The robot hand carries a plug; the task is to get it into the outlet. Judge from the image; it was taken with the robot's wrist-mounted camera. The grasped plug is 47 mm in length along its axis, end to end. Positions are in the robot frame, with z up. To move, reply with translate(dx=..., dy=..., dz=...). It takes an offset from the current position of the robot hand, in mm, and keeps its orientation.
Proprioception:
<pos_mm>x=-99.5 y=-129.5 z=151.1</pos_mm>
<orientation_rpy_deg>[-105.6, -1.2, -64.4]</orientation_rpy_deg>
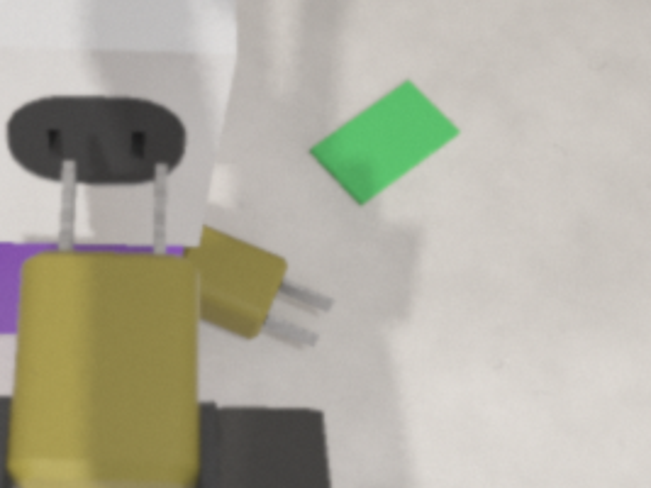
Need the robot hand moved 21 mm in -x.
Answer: translate(dx=-21.0, dy=0.0, dz=0.0)
